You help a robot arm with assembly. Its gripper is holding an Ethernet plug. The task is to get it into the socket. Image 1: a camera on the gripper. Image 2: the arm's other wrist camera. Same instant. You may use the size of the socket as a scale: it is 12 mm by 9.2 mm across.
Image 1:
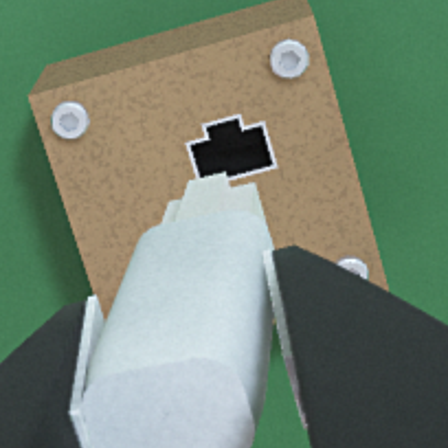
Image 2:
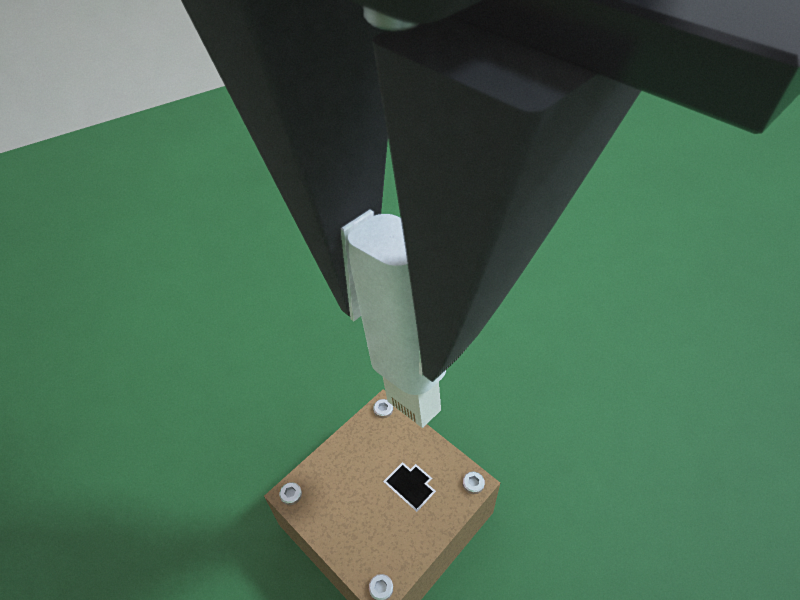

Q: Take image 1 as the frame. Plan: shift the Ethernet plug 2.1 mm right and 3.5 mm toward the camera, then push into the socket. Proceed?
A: No. That move goes the wrong way. Swing the Ethernet plug's back end 5° right, pivoting on its tip. Shift the Ethernet plug 2.1 mm right and 3.5 mm away from the camera. Then guide it straight in.
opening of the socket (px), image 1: [231, 155]
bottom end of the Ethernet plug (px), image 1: [218, 214]
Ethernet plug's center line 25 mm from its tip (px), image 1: [198, 297]
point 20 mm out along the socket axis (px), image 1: [233, 196]
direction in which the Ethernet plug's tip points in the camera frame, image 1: [0.14, -0.27, 0.95]
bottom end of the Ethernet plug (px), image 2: [414, 406]
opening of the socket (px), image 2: [409, 486]
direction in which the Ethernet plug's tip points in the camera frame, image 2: [0.10, 0.72, 0.69]
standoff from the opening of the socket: 37.1 mm
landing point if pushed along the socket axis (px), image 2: [415, 474]
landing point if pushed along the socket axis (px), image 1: [217, 134]
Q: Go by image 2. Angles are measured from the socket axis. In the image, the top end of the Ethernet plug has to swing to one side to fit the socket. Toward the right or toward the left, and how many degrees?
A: Toward the right, 4°
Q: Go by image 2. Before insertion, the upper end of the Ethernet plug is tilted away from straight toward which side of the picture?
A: Left
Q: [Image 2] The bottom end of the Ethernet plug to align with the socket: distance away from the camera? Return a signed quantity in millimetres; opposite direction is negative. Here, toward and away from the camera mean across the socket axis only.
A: -3.6
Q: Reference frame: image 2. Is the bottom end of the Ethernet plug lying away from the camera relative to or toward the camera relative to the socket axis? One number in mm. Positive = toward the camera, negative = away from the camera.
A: -3.6
